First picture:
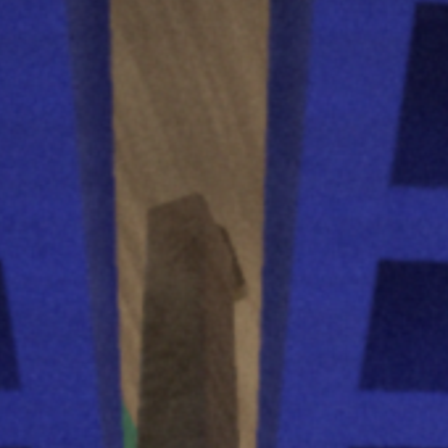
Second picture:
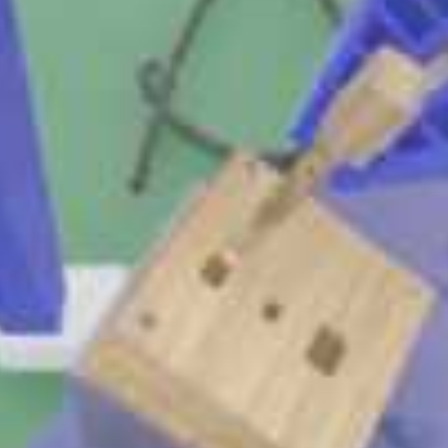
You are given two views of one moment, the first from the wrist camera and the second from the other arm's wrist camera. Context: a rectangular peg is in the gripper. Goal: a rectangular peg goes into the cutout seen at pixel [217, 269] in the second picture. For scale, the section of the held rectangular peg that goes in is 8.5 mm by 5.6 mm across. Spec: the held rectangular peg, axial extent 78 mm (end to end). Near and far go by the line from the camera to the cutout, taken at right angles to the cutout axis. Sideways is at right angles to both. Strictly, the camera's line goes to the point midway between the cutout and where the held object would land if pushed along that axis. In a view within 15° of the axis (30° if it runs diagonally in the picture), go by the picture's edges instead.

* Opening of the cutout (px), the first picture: (204, 269)
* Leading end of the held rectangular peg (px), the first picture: (189, 236)
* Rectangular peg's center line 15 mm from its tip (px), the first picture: (189, 335)
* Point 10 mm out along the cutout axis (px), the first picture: (205, 330)
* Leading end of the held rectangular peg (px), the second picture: (241, 241)
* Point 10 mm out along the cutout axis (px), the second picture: (233, 253)
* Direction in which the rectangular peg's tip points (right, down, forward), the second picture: [-0.45, 0.42, 0.79]
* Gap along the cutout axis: 5.3 mm
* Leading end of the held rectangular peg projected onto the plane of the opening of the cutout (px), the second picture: (232, 250)
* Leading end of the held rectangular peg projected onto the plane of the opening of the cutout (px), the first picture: (189, 206)
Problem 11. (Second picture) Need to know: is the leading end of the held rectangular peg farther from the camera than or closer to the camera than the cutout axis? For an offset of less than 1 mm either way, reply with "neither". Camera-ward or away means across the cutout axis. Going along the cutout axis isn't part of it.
Farther
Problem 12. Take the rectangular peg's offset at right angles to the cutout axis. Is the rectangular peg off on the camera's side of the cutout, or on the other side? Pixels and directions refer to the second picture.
the other side
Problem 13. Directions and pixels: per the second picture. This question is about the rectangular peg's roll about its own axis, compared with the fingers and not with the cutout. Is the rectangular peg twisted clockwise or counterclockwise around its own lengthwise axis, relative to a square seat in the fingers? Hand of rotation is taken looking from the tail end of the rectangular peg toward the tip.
Counterclockwise
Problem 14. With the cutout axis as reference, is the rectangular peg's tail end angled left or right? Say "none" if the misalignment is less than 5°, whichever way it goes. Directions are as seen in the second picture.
none
